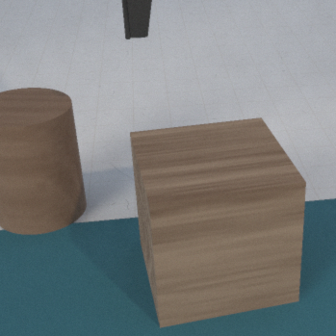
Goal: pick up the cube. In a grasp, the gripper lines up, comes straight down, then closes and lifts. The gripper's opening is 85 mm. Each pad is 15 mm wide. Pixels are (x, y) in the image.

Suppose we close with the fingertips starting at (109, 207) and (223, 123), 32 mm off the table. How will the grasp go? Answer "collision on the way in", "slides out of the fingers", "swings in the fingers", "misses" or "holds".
slides out of the fingers
